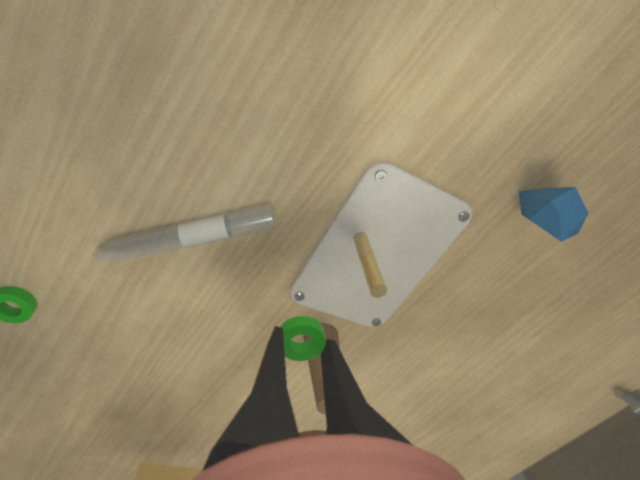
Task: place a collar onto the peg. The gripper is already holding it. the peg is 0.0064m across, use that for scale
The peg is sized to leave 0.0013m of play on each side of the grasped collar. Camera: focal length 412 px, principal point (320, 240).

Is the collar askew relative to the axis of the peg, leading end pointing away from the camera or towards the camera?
away
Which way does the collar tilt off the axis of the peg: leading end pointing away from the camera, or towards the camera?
away
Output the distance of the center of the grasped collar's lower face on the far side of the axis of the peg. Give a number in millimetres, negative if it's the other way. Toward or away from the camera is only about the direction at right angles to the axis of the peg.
11
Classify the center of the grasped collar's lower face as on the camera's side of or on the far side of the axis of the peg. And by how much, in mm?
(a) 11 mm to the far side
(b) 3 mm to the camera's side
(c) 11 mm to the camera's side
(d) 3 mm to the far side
a
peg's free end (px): (378, 291)
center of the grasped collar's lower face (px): (300, 333)
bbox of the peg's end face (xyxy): [370, 284, 387, 297]
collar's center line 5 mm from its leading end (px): (301, 342)
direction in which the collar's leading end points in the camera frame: [-0.10, -0.49, 0.87]
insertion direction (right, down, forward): [-0.11, -0.56, 0.82]
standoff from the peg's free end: 3 mm
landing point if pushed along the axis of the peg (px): (300, 328)
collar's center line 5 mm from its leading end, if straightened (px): (301, 343)
